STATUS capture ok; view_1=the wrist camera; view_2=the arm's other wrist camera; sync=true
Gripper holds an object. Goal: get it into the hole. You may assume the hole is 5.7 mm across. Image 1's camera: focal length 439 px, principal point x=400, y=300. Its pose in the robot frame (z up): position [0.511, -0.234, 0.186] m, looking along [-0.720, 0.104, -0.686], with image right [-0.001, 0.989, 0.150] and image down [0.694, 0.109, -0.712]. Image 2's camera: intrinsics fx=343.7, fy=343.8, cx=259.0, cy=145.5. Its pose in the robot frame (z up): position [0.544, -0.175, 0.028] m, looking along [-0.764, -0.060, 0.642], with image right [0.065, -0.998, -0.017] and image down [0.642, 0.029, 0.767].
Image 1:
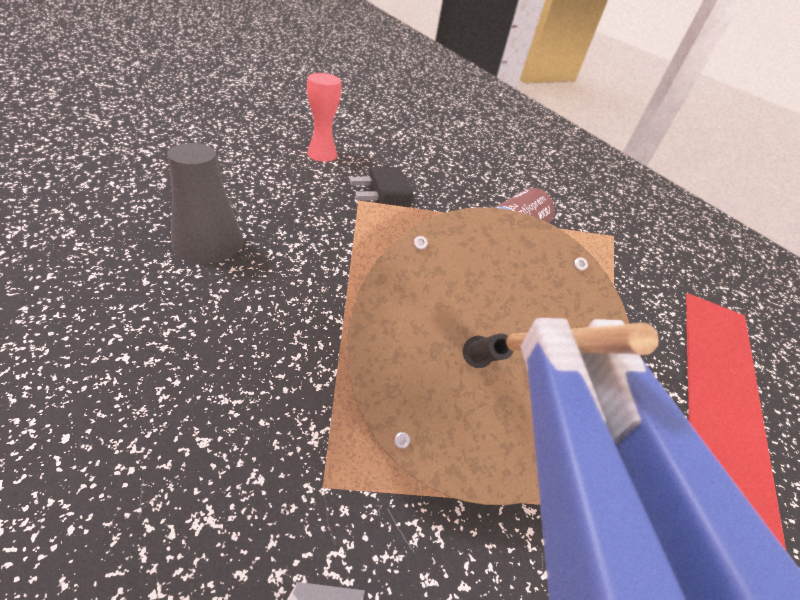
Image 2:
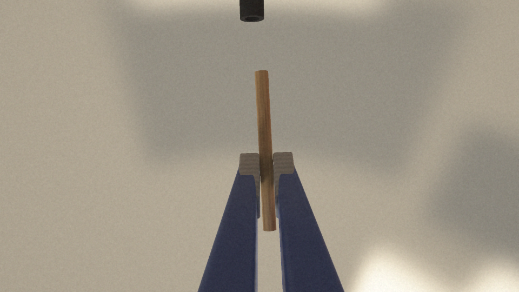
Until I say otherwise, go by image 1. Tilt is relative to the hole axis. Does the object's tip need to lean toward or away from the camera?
It needs to lean toward the camera.
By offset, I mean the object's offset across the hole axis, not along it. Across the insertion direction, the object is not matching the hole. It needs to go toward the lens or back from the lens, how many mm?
Back from the lens, 3 mm.
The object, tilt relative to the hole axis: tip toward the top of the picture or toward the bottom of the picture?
Up
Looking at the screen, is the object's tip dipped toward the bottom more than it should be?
No
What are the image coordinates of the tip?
x=514, y=342
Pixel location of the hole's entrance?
x=501, y=346
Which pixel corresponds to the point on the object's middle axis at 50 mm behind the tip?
x=606, y=339
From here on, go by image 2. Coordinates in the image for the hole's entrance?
x=252, y=18
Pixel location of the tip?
x=261, y=71
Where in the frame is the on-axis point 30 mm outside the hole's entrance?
x=254, y=98
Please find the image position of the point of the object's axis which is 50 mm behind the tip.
x=268, y=201
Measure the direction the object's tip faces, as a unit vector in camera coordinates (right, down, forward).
[-0.05, -1.00, -0.01]
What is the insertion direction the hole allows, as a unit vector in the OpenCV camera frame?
[-0.03, -1.00, -0.08]
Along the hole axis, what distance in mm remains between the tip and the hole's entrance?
20 mm
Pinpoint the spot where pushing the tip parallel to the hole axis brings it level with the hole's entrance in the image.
x=259, y=18
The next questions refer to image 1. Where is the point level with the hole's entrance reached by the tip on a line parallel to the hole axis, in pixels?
x=493, y=347
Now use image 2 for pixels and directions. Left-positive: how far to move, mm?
3 mm
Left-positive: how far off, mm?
-3 mm
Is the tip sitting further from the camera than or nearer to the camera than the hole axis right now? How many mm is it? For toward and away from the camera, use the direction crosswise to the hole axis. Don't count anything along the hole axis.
0 mm
